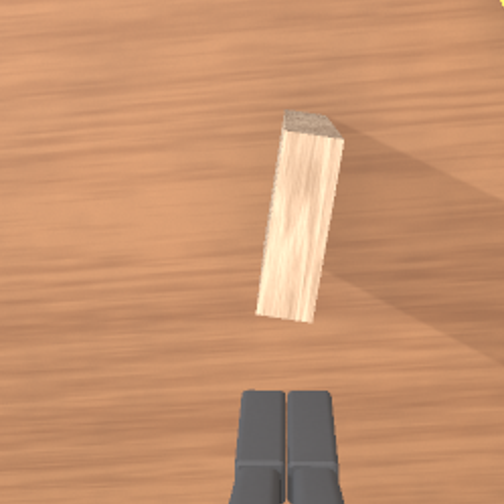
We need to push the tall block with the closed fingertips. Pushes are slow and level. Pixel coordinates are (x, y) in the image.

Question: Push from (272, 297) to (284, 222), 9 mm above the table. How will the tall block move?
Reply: It slides along with almost no turn.
